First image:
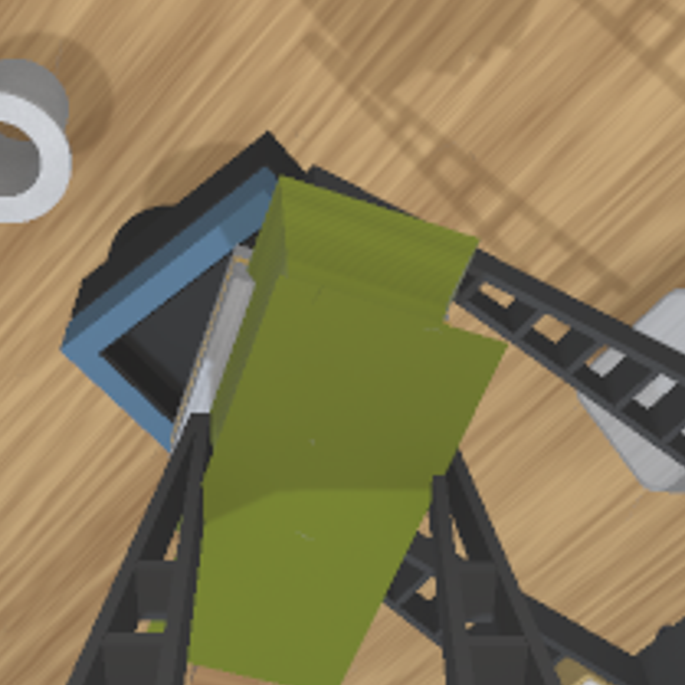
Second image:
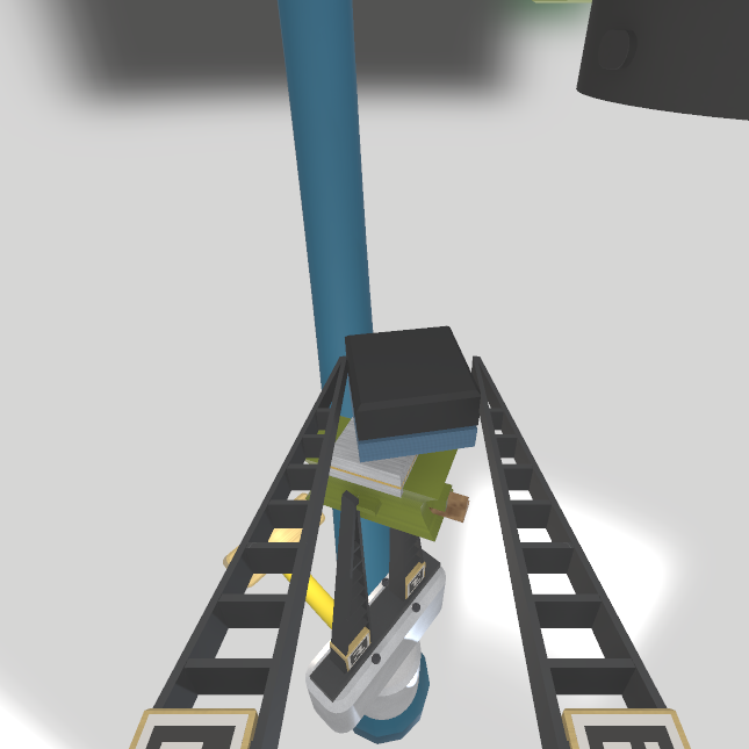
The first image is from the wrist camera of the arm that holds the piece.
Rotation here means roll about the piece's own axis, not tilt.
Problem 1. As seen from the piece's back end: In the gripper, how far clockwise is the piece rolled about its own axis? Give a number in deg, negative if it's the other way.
19
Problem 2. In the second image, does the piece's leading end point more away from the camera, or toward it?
Toward
